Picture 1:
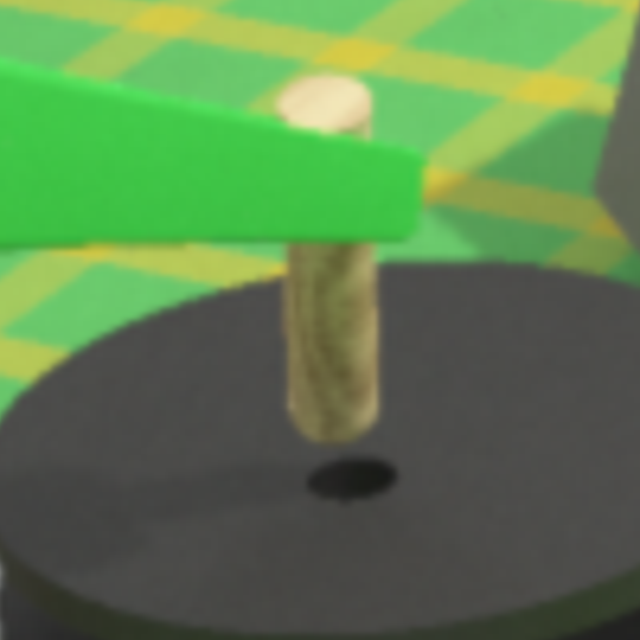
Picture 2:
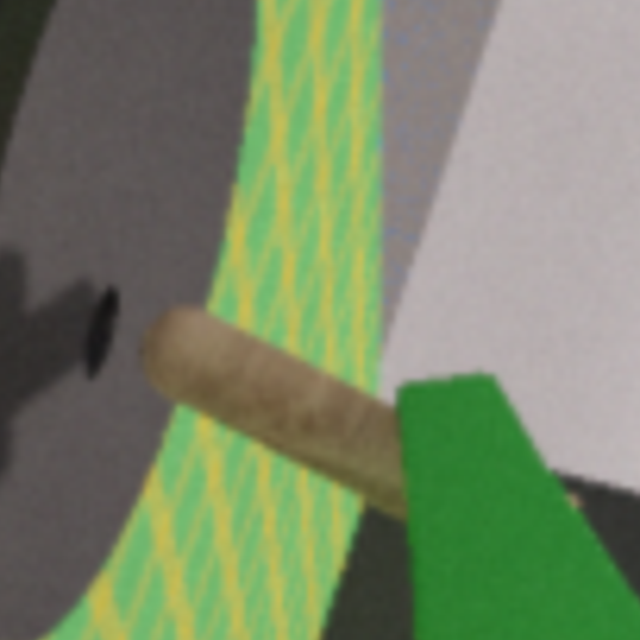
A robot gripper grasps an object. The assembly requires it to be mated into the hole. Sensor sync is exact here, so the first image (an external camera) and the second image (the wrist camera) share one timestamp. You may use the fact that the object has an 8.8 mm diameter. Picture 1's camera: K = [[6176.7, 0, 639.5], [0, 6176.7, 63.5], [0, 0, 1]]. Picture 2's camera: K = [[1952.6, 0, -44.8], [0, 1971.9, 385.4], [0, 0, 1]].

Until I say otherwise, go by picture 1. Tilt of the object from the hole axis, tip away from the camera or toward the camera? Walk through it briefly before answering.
If it were straight, the object would be seen about 63° from end-on
It's seen about 49° from end-on
Its tail end leans 63 - 49 = 14° toward the camera, so its tip points away from the camera
Answer: Away
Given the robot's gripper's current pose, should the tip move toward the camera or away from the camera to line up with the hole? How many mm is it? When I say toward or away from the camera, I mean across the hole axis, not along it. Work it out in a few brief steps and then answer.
Picture 1: tip at [334, 433], hole at [352, 478]
Picture 2: tip at [145, 332], hole at [101, 332]
Let g be the gap along the axis, d the offset away from picture 1's camera, and s the offset to the right in picture 1
s ≈ -1.3 mm
In picture 1 it looks 4.6 mm out along the axis: 0.89 g + 0.46 d = 4.6
In picture 2 it looks -1.0 mm across the axis (down is positive): -0.99 d - 0.15 s = -1.0
Solving: g = 4.5 mm, d = 1.2 mm
Answer: 1.2 mm toward
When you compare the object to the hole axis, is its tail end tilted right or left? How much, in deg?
3° right
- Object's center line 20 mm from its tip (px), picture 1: [329, 277]
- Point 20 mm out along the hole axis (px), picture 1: [334, 298]
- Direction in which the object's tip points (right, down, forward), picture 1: [-0.01, 0.80, 0.61]
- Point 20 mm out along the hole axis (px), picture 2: [305, 383]
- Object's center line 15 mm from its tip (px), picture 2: [289, 406]
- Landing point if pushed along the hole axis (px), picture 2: [99, 321]
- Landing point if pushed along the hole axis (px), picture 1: [338, 474]
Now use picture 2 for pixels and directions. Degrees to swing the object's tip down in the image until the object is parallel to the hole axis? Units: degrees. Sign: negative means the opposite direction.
13
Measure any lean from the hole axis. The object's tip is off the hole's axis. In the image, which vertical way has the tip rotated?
Up
